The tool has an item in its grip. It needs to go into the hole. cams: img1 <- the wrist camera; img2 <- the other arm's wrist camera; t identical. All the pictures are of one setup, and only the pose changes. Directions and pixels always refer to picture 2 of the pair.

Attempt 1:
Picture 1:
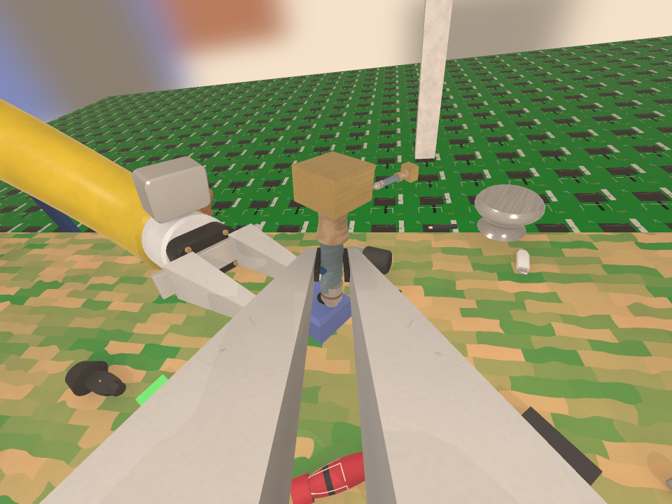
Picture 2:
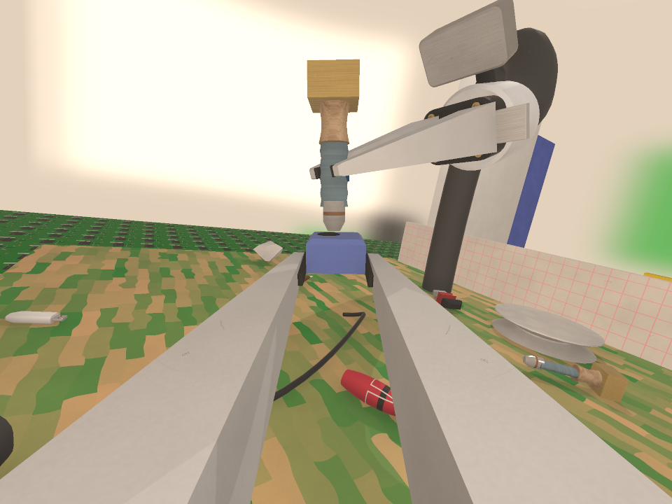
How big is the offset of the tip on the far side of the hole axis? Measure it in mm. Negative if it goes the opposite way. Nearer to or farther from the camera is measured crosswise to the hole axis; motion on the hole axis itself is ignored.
5.5
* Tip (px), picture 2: (334, 230)
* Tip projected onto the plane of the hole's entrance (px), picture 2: (333, 232)

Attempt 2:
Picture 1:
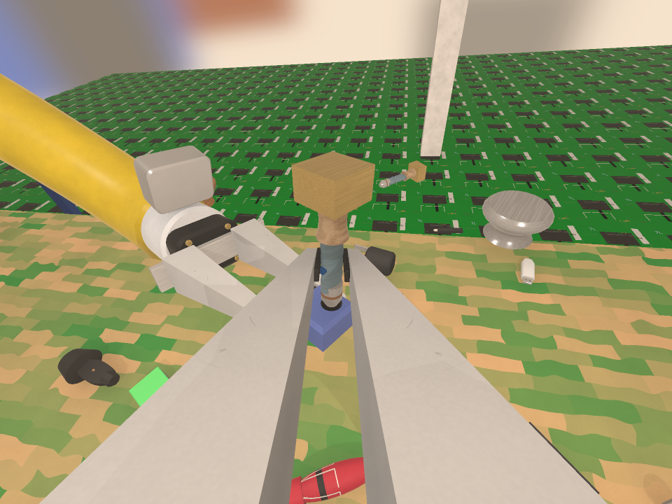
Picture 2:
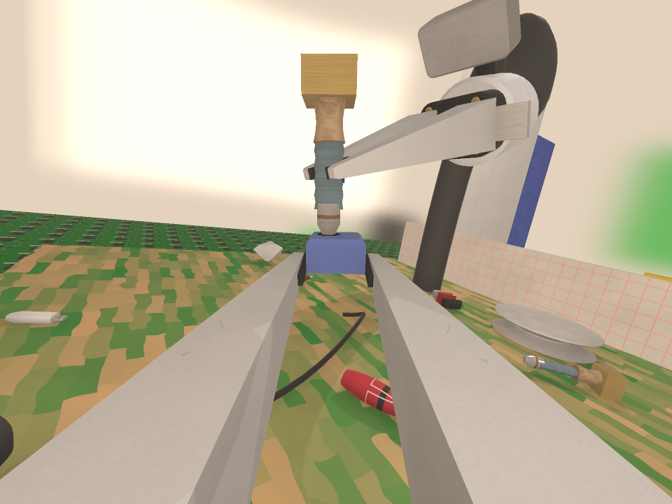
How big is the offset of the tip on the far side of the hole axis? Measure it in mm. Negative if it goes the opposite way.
0.0
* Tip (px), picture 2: (328, 233)
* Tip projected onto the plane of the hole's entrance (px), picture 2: (328, 234)

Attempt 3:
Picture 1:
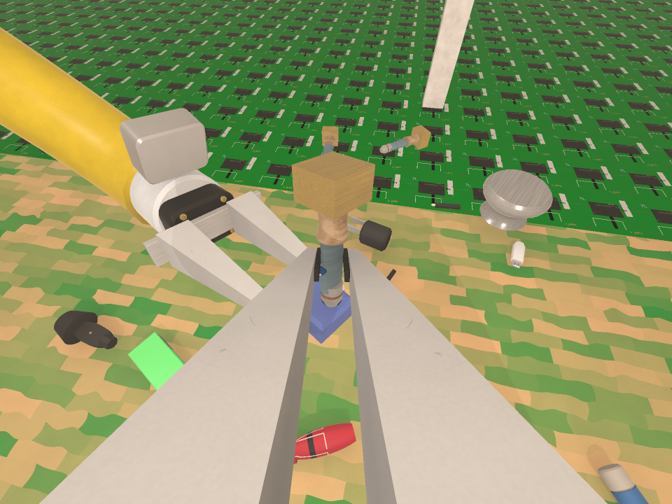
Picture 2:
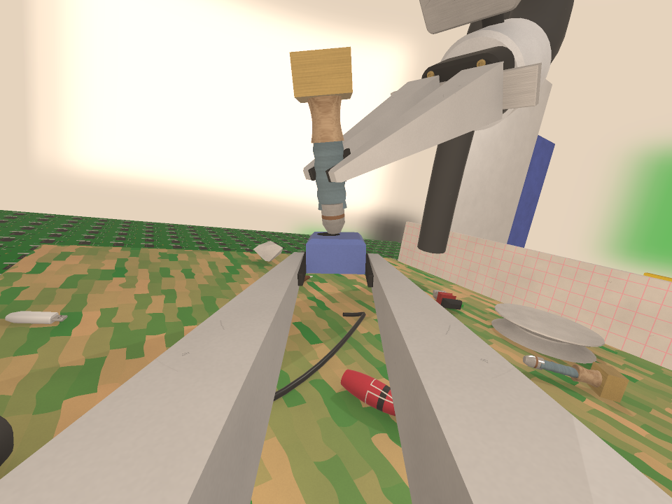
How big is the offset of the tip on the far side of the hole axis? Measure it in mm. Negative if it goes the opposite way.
2.6
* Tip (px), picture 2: (334, 232)
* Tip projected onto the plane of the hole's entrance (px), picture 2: (334, 233)

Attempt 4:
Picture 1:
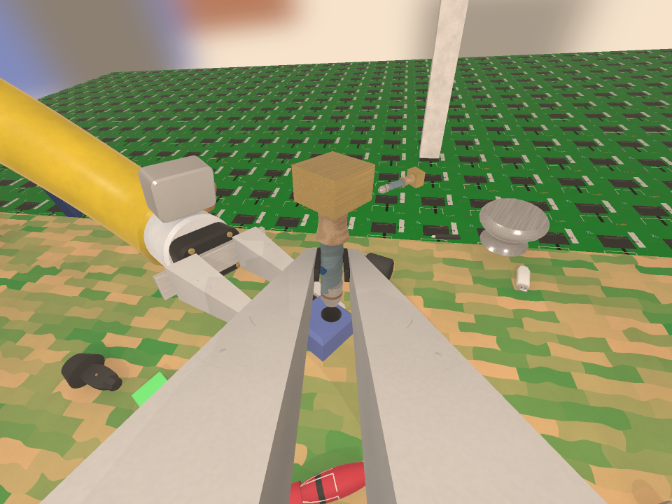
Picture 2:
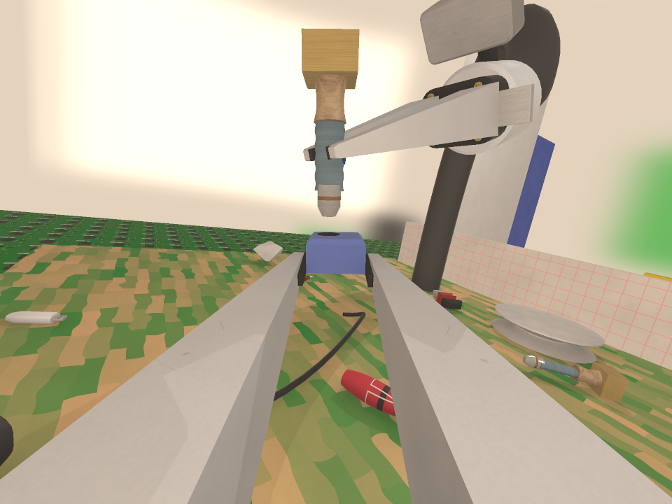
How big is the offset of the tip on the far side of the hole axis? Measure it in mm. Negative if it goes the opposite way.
0.0
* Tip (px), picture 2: (328, 216)
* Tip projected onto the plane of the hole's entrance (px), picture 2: (328, 234)
